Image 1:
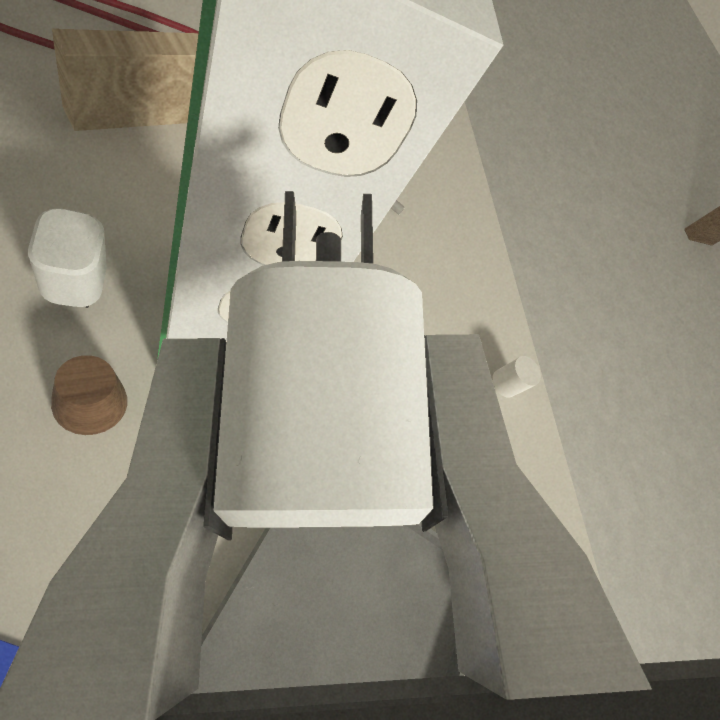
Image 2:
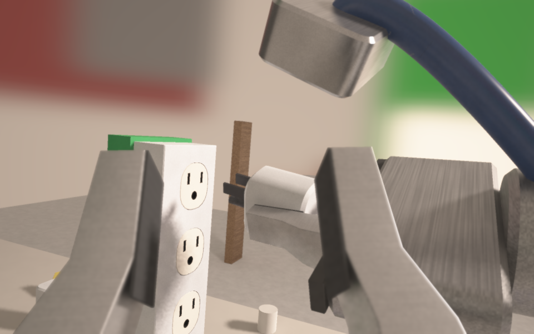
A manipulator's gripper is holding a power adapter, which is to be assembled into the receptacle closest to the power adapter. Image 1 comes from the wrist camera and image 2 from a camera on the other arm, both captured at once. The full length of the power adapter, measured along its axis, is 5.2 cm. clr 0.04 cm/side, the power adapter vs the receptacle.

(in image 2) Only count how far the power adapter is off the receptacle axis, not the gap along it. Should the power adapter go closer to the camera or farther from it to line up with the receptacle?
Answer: Farther
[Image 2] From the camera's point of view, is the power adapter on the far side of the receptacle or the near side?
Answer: The near side
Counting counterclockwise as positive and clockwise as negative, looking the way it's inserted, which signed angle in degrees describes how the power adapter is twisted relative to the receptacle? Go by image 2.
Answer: 20.2°
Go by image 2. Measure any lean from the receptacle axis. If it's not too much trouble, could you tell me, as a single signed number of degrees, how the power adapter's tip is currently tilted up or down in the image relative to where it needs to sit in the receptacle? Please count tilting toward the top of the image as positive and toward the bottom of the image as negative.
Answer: +7.1°
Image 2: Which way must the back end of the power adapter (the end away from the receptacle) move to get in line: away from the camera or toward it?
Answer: Toward it
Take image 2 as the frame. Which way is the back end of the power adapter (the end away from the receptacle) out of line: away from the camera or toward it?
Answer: Away from the camera
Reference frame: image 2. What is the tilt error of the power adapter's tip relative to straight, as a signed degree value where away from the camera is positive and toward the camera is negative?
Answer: -2.7°
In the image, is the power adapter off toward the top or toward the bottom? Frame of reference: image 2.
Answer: Top
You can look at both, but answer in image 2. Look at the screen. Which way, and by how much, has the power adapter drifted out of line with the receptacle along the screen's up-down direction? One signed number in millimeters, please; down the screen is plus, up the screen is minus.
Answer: -1.0 mm
